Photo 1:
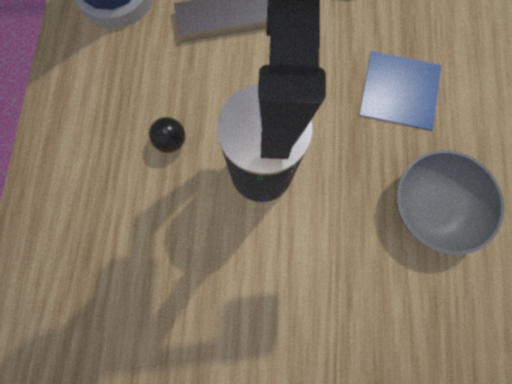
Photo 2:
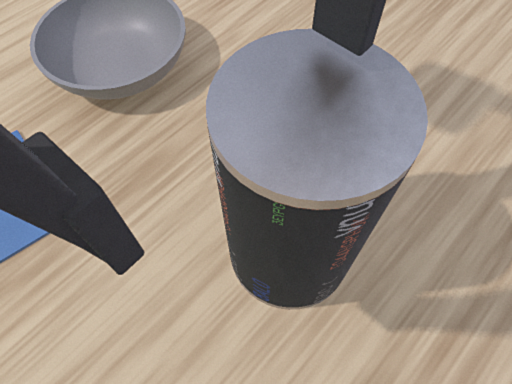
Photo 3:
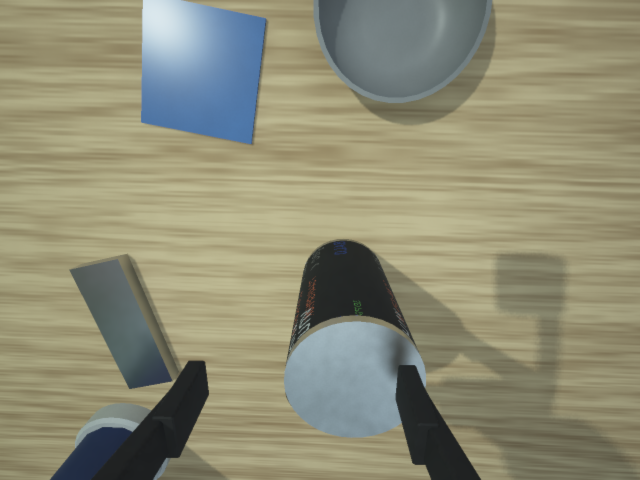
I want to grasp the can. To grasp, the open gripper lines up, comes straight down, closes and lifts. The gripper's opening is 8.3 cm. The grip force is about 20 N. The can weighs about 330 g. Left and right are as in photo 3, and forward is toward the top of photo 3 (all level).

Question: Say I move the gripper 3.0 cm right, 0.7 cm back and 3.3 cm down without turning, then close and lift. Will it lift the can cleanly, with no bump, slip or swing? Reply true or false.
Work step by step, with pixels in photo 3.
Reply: Open fingertips: (285, 344) and (438, 348)
Their height above the table: 9.6 cm
Way in: clear.
The fingers overlap it by 2.6 cm from their tips.
Width at the pads: 6.5 cm
Once gripped, the pads press on it head-on.
Weight: about 330 g
Center of mass: (346, 314), 0.1 cm horizontally from the middle of where it's gripped
The pads can hold that.
Answer: true
